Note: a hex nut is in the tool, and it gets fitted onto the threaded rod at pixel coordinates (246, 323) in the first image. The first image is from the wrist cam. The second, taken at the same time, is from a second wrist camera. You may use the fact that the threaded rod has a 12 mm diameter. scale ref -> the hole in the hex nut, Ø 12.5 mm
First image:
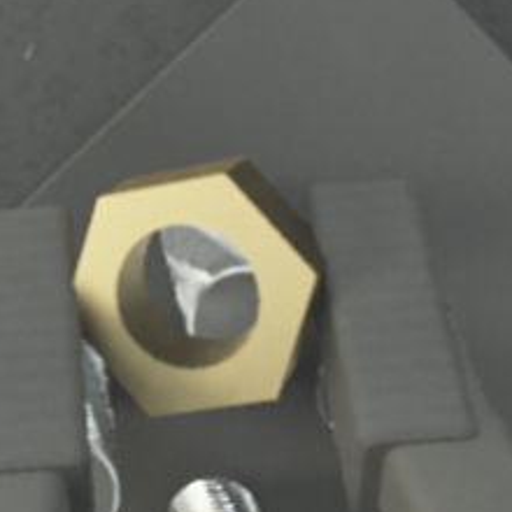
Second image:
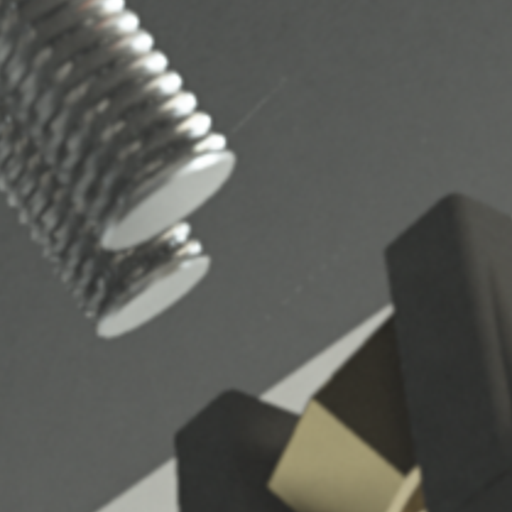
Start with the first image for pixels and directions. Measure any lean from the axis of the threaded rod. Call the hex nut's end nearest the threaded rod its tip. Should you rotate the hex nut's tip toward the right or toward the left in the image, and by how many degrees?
Toward the left, 16.8°
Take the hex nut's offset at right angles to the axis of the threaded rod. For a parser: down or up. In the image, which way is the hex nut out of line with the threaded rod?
up
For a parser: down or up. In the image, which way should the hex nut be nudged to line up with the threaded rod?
down
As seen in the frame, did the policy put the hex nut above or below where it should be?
Above
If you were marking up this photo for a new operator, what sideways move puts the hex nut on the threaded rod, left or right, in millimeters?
Right, 5.2 mm
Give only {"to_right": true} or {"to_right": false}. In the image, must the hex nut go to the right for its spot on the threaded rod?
{"to_right": true}
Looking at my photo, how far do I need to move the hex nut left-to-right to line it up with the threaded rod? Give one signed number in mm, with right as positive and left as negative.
+5.2 mm
